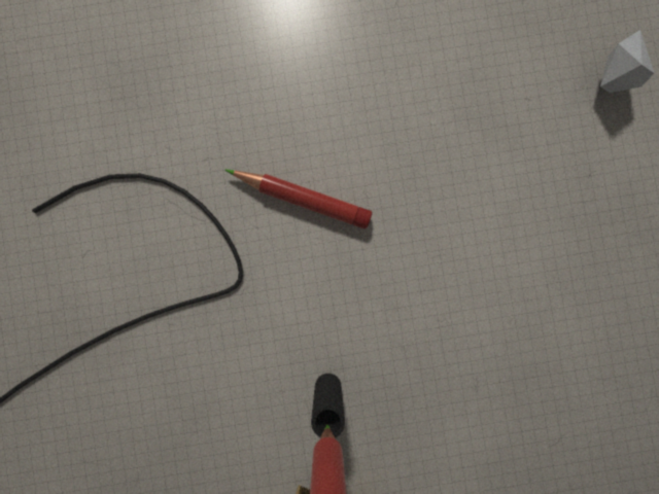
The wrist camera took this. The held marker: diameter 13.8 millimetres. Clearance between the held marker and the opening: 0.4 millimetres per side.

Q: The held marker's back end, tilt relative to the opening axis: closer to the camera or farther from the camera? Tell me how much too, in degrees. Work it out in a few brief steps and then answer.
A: If it were straight, the held marker would be seen about 27° from end-on
It's seen about 22° from end-on
Its back end leans 27 - 22 = 5° closer to the camera, so its leading end points farther from the camera
=> closer, 5°
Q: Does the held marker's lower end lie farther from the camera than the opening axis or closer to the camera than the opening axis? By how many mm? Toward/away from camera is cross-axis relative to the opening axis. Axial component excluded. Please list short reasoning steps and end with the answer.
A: Leading end at (327, 426), opening at (328, 422)
Gap along the axis ≈ 2.6 mm
Pushed straight in, it lands at (327, 424)
Its miss has a component of 1.4 px farther from the camera
Scale that way ≈ 1.8 px/mm
Offset = 1.4 / 1.8 = 0.8 mm
=> farther, 0.8 mm
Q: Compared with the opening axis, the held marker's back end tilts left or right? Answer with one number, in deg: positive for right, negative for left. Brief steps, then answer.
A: Leading end at (327, 426)
50 mm back along its center line: (328, 479)
If it were straight, that would be at (327, 490)
The difference has a component of 1.0 px right
At about 2.48 px/mm, that's 1.0 / 2.48 = 0.4 mm
Its back end leans asin(0.4 / 50) = 0° that way
=> 0
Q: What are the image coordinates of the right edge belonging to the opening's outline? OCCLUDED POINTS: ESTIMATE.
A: (340, 422)
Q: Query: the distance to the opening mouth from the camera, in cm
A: 20.9 cm
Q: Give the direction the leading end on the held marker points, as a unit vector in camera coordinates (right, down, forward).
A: [-0.01, 0.12, 0.99]
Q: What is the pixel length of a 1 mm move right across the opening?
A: 1.8
